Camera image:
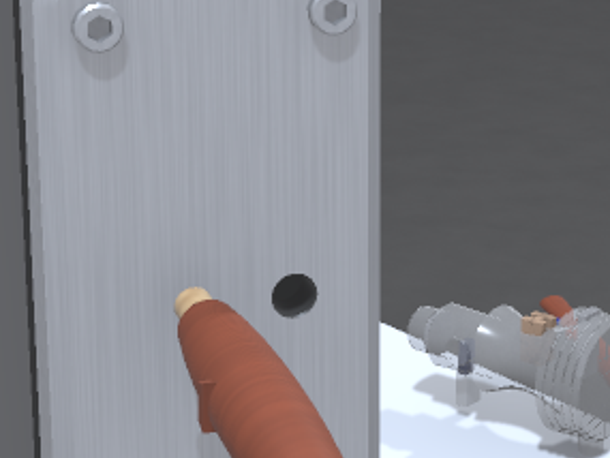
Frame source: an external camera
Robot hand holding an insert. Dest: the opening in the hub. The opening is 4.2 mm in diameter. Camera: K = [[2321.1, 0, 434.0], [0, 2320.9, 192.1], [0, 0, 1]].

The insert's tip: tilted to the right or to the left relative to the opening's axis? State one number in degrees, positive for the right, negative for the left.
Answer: -3
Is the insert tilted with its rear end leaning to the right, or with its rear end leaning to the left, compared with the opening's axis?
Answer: right
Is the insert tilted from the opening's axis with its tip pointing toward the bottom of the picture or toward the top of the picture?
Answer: up
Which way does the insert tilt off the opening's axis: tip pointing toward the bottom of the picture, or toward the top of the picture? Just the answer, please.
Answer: up
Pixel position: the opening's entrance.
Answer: [294, 295]
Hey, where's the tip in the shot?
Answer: [192, 303]
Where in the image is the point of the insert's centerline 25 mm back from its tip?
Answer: [274, 433]
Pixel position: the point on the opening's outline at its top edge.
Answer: [294, 275]
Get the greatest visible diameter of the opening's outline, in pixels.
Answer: 44 px
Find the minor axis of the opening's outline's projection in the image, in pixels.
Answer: 39 px
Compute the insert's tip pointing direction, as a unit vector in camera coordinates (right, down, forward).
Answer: [-0.37, -0.41, 0.83]
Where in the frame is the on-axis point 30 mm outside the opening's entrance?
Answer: [390, 411]
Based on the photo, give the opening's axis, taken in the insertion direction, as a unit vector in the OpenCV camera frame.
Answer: [-0.33, -0.29, 0.90]
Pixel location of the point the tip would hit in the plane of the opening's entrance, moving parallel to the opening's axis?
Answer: [189, 300]
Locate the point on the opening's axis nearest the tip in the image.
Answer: [297, 299]
